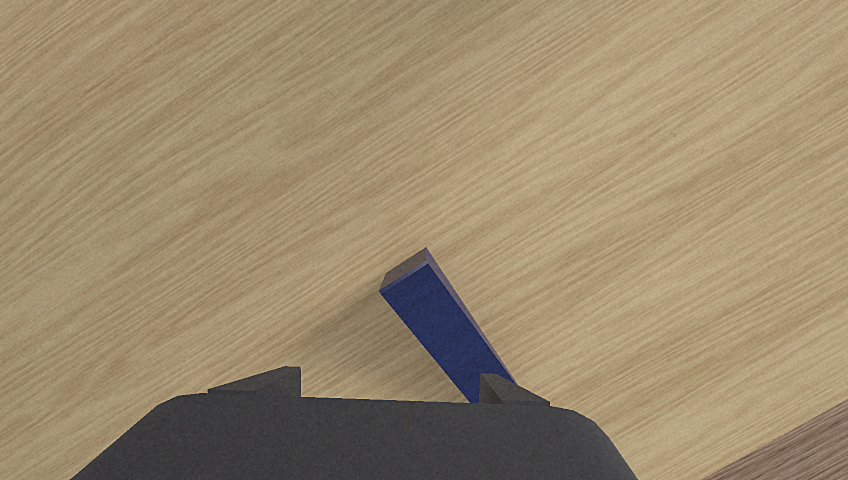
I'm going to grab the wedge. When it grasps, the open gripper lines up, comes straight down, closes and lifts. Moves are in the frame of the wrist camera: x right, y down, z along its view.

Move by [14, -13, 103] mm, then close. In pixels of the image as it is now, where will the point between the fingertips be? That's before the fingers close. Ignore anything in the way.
[428, 306]

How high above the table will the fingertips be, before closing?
17 mm

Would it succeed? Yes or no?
Yes
